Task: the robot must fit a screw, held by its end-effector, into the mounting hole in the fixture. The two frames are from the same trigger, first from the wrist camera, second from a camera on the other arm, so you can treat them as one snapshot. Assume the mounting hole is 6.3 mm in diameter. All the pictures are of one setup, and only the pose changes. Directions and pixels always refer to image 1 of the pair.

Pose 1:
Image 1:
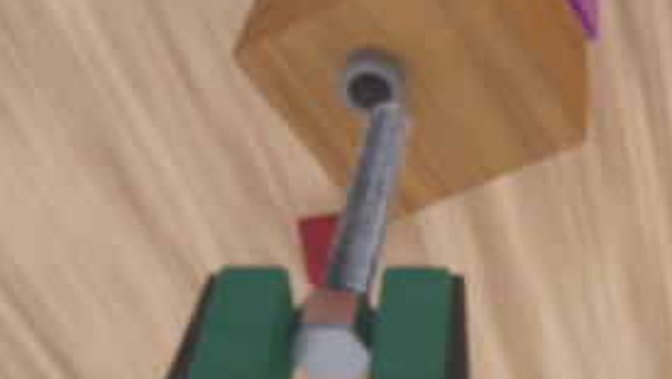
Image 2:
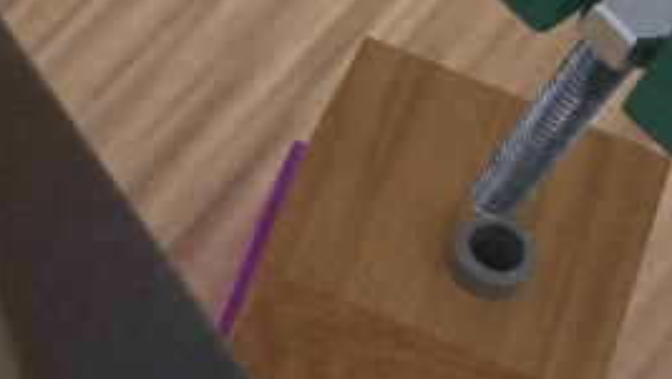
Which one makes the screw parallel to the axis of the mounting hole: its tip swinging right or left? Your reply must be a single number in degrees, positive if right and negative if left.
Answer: -2

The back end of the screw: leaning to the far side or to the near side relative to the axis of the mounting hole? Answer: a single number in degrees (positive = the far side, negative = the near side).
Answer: 0

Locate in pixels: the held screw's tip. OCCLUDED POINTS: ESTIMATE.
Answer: [390, 119]

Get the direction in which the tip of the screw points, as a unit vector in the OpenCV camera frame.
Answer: [0.05, -0.68, 0.73]

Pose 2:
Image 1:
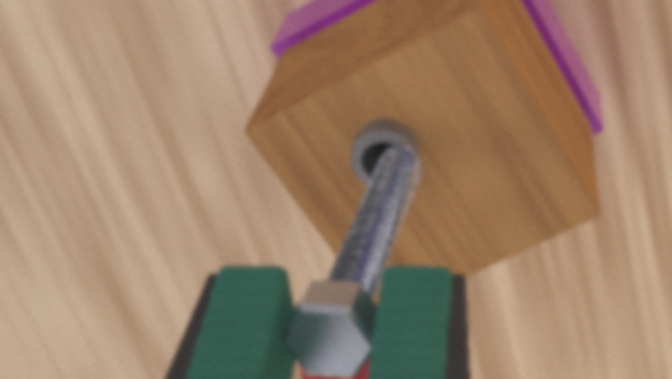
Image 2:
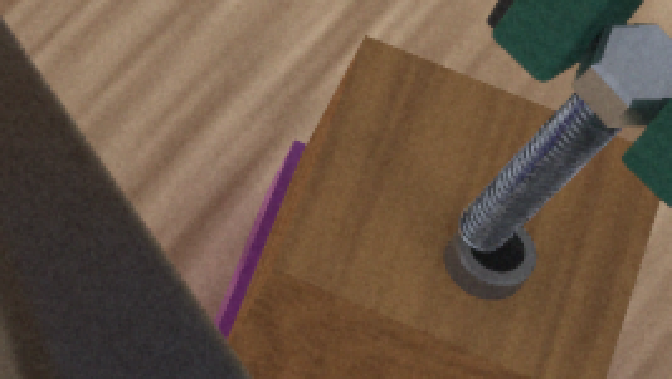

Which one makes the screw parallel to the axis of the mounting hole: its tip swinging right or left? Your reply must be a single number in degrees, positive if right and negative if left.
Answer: -5

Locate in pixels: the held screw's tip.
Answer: [402, 163]

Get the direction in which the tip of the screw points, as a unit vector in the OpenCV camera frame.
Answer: [0.08, -0.52, 0.85]

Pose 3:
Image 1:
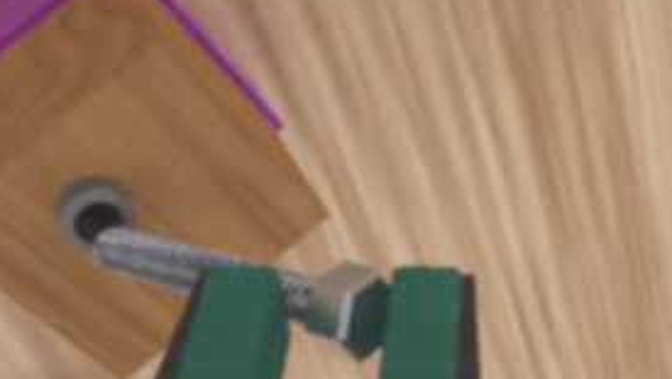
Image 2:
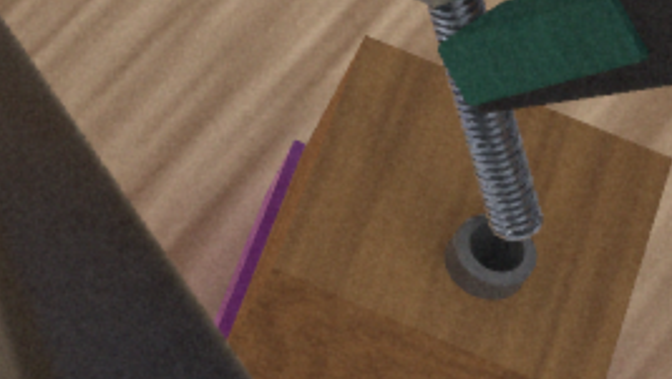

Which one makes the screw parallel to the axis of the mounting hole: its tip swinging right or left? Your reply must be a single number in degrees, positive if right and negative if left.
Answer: 32

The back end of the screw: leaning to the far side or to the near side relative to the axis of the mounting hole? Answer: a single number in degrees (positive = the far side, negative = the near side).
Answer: -8

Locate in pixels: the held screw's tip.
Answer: [111, 248]

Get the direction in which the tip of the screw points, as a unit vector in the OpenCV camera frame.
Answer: [-0.84, -0.18, 0.51]
